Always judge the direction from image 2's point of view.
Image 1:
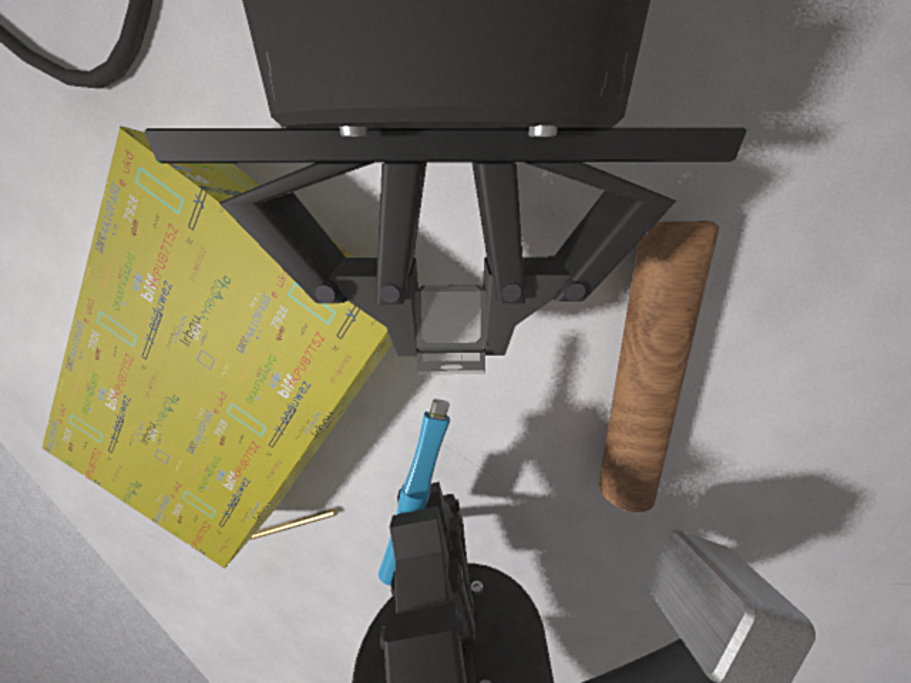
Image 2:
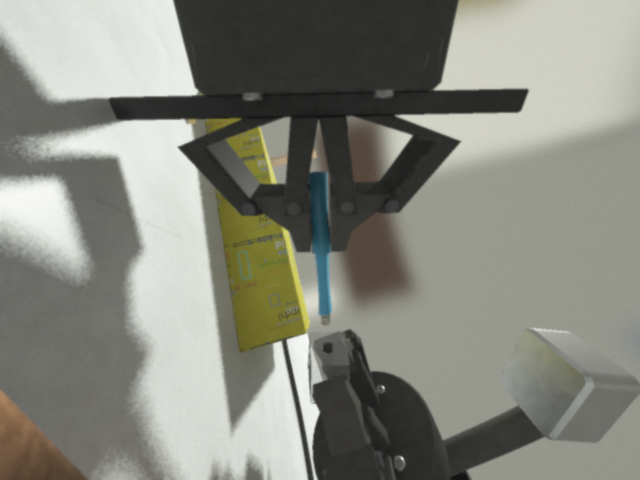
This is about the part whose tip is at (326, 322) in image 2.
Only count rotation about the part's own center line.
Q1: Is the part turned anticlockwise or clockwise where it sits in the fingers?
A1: clockwise
